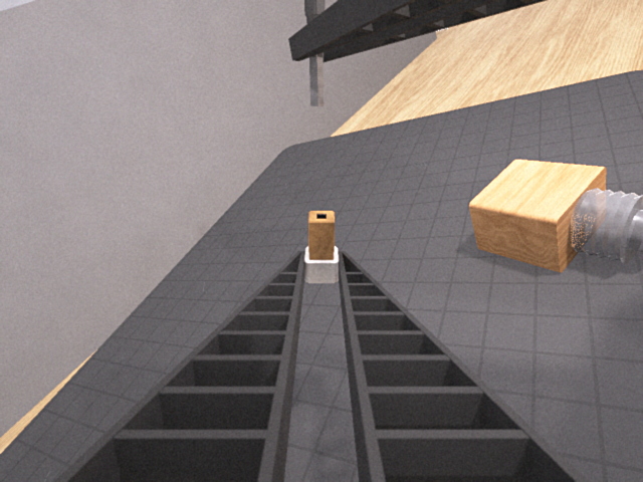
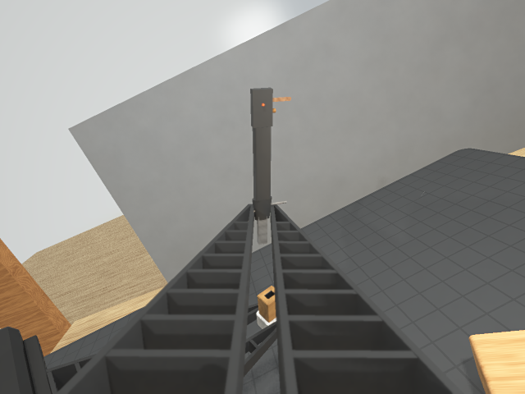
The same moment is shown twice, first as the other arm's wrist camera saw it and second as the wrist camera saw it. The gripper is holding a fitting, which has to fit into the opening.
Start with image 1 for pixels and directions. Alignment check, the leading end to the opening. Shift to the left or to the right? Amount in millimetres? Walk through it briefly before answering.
Leading end at [317, 106], opening at [321, 216]
Gap along the axis ≈ 37.5 mm
Pushed straight in, it lands at [317, 217]
Its miss has a component of 3.7 px to the left
Scale that way ≈ 2.81 px/mm
Offset = 3.7 / 2.81 = 1.3 mm
=> 1.3 mm right

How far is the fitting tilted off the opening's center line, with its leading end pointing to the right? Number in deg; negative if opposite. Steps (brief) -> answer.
Leading end at [317, 106]
20 mm back along its center line: [315, 35]
If it were straight, that would be at [317, 34]
The difference has a component of 1.4 px to the left
At about 3.39 px/mm, that's 1.4 / 3.39 = 0.4 mm
Its rear end leans asin(0.4 / 20) = 1° that way, so its leading end points to the right
=> +1

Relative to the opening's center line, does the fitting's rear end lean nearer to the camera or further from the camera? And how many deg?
5° further

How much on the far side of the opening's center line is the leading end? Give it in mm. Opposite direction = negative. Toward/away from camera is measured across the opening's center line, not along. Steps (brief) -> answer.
Image 1: leading end at [317, 106], opening at [321, 216]
Image 2: leading end at [262, 242], opening at [269, 294]
Let g be the gap along the axis, d the offset away from image 1's camera, and s the offset to the right in image 1
s ≈ -1.3 mm
In image 1 it looks 34.4 mm out along the axis: 0.93 g + 0.36 d = 34.4
In image 2 it looks -2.0 mm across the axis (right is positive): 0.78 d + 0.63 s = -2.0
Solving: g = 37.6 mm, d = -1.5 mm
=> -1.5
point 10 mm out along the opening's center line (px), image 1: [321, 189]
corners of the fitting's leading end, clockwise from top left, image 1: [310, 106], [316, 106], [323, 106], [318, 106]
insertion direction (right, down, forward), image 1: [0.00, 0.91, 0.42]
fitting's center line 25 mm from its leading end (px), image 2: [262, 197]
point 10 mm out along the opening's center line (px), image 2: [268, 281]
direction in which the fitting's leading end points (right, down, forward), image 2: [0.00, 0.88, 0.47]
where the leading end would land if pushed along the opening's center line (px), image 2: [266, 294]

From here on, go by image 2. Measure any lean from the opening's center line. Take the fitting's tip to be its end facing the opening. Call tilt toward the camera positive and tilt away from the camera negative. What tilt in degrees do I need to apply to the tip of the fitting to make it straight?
-4°

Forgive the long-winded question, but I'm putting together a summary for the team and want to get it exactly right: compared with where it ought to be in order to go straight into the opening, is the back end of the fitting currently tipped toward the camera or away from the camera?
Away
